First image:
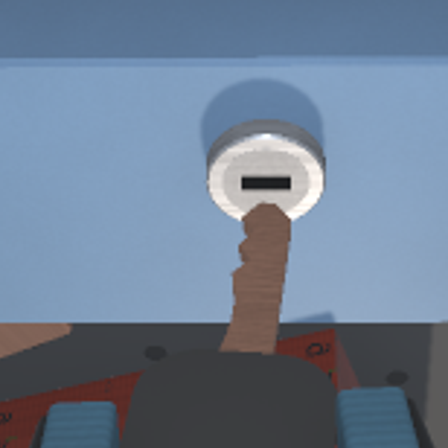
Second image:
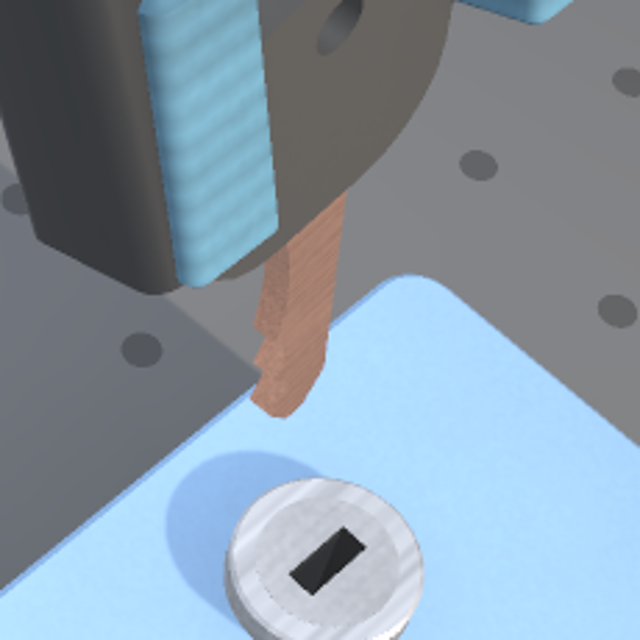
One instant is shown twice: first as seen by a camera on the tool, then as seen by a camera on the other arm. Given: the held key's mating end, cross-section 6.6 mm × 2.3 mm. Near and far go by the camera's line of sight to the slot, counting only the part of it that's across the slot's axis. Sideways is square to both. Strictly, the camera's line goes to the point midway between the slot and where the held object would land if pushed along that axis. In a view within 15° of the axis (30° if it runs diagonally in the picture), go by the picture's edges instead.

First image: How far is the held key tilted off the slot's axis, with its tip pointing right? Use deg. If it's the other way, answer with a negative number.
6

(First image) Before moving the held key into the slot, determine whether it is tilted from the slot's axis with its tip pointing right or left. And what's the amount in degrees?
right, 6°

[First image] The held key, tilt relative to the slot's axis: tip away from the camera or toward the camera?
away

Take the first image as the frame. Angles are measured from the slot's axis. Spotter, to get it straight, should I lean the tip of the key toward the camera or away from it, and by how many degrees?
Toward the camera, 4°

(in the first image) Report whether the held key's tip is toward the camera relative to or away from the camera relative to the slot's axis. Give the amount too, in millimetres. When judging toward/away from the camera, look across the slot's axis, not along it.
toward, 9 mm
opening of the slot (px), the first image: [265, 183]
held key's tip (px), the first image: [268, 210]
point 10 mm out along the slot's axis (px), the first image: [266, 231]
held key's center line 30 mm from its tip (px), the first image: [240, 378]
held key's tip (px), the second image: [283, 402]
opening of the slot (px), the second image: [327, 561]
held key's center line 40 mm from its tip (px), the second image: [312, 74]
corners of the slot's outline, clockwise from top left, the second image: [287, 574], [343, 526], [367, 547], [311, 596]
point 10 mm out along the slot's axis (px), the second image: [350, 507]
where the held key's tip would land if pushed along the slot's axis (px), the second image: [255, 492]
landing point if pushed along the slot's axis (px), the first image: [267, 134]
